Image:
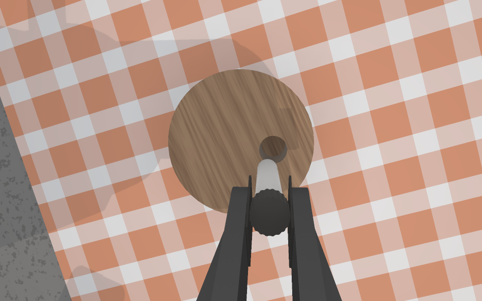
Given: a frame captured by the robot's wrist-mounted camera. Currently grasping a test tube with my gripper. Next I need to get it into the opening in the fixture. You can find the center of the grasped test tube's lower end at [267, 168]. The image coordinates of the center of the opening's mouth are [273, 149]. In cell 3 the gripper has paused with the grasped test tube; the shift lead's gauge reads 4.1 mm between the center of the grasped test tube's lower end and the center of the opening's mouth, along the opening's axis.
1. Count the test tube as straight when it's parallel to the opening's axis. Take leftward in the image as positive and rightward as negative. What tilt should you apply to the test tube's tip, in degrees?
-2°
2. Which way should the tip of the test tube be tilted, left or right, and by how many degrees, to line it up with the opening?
Right, 2 degrees
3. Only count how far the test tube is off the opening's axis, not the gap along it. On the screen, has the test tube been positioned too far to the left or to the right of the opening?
It has been positioned too far to the left.
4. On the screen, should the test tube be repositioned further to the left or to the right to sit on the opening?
It should be repositioned further to the right.
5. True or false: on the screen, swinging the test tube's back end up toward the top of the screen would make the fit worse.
False
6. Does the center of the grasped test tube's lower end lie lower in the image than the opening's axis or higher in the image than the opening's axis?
Lower
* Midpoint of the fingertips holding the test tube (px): [270, 196]
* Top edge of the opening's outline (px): [273, 135]
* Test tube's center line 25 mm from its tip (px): [268, 182]
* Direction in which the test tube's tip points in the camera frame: [0.05, -0.16, 0.99]
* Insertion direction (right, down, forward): [0.08, -0.11, 0.99]
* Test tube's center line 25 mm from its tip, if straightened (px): [266, 179]
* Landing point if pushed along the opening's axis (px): [267, 166]
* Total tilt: 3°
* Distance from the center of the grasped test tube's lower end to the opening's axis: 8.0 mm
